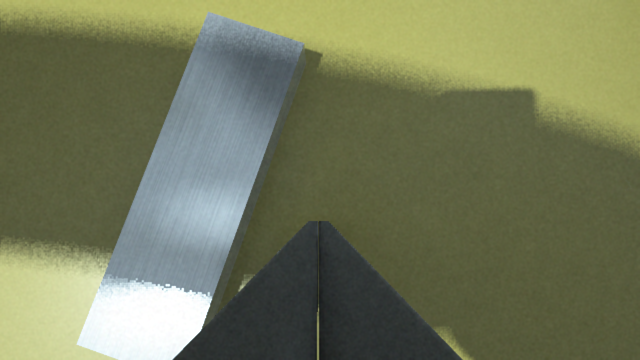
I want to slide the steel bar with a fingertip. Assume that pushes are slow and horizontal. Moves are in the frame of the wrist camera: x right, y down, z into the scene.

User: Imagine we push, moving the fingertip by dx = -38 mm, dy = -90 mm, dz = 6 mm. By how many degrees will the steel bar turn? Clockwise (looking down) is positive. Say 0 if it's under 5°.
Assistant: -23

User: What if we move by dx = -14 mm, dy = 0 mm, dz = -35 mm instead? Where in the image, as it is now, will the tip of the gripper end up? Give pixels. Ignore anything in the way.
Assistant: (268, 249)
